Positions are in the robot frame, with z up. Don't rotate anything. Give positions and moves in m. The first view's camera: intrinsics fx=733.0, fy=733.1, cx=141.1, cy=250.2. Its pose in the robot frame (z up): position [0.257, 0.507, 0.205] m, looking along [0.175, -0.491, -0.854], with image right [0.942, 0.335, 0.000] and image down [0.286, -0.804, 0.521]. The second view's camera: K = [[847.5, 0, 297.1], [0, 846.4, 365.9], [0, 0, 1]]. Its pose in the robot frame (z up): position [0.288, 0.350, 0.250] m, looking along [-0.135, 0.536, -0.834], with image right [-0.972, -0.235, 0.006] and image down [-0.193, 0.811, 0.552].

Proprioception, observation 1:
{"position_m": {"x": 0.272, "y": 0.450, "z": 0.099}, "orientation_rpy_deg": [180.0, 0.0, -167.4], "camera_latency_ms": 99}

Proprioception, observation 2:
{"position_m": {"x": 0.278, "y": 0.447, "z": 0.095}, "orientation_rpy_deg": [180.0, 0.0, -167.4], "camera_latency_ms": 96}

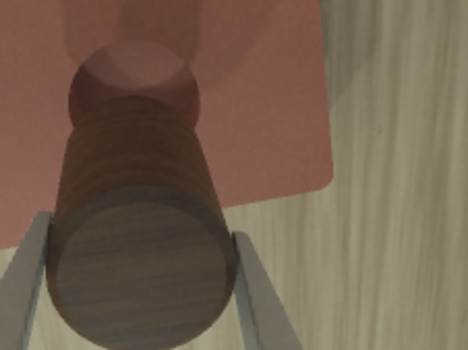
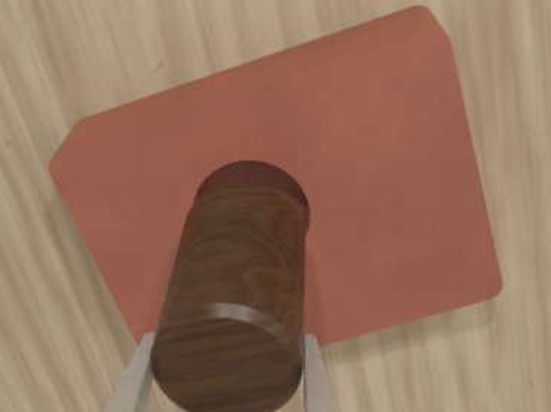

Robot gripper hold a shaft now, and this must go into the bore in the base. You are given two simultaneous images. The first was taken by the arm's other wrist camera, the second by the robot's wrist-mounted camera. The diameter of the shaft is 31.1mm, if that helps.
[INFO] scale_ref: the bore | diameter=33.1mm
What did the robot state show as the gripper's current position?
{"x": 0.278, "y": 0.447, "z": 0.095}

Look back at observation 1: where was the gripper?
{"x": 0.272, "y": 0.450, "z": 0.099}

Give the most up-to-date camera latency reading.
96 ms

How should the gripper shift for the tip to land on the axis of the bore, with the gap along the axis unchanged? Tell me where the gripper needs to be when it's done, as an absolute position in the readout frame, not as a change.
{"x": 0.276, "y": 0.451, "z": 0.095}
